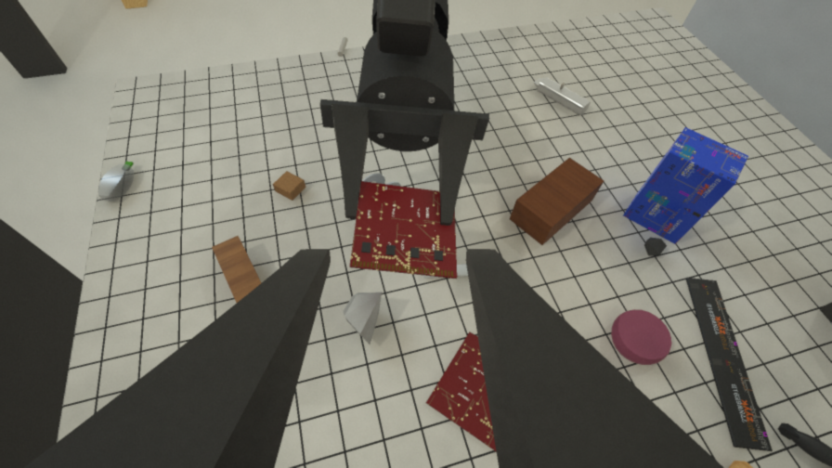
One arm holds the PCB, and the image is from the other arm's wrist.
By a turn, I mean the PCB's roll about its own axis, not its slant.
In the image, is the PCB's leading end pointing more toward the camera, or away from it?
toward

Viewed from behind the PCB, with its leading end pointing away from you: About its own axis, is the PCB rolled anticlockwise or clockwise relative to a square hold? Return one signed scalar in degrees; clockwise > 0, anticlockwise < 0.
-4
